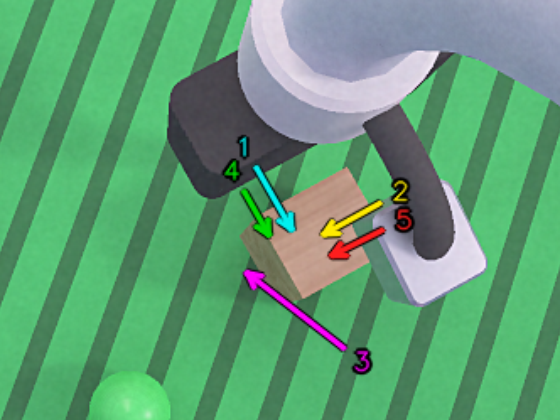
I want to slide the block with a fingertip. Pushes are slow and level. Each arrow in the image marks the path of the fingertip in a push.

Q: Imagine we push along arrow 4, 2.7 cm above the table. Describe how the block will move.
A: It slides, and turns counterclockwise by about 10° (seen from above).
